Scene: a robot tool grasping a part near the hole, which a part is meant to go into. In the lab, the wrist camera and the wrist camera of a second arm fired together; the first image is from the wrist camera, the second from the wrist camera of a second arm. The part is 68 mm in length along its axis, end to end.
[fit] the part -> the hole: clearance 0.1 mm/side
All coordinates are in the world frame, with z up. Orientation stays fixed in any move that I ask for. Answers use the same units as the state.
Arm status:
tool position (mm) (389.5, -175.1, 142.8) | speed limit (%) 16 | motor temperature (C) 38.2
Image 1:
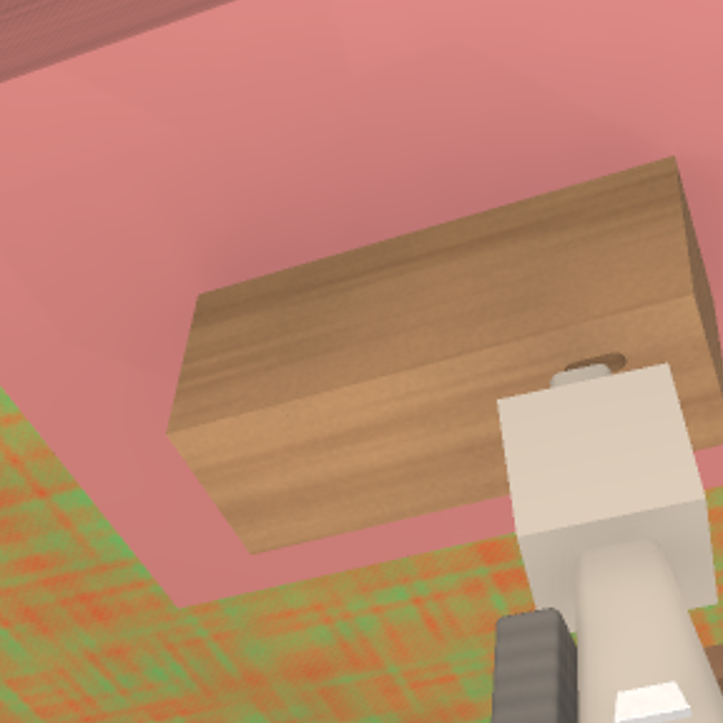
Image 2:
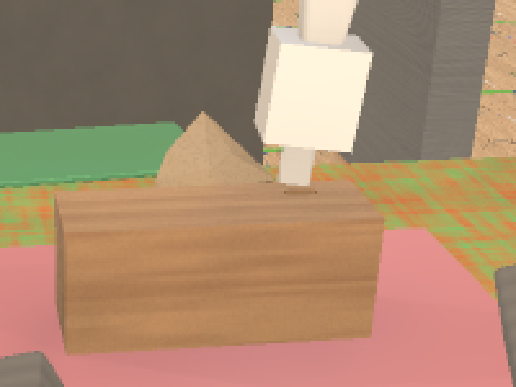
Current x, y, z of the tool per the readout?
(389.5, -175.1, 142.8)
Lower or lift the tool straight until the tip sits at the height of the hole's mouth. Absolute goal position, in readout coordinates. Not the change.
(389.5, -175.1, 140.9)
